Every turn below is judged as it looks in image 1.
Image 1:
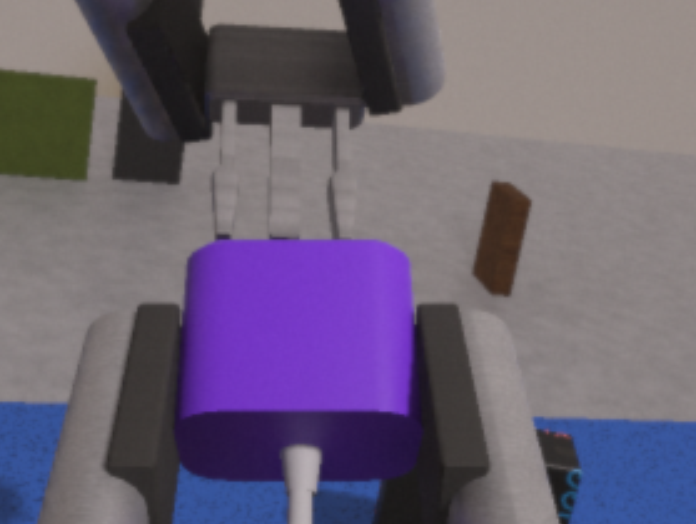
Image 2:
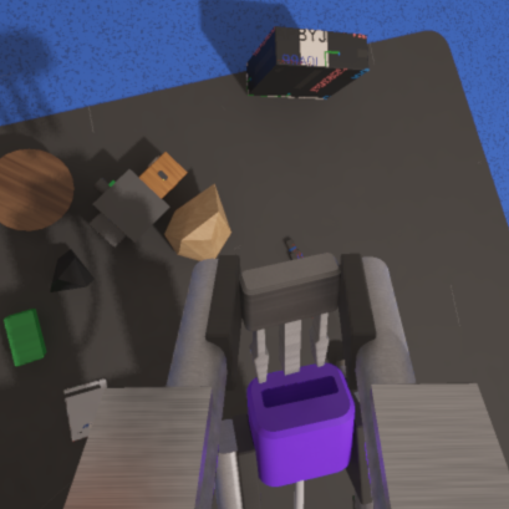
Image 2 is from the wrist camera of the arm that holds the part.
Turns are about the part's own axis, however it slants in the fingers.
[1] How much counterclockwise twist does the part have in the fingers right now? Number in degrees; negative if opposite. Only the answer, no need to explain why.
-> -17.5
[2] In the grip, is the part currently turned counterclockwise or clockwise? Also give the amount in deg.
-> Clockwise, 17.5°
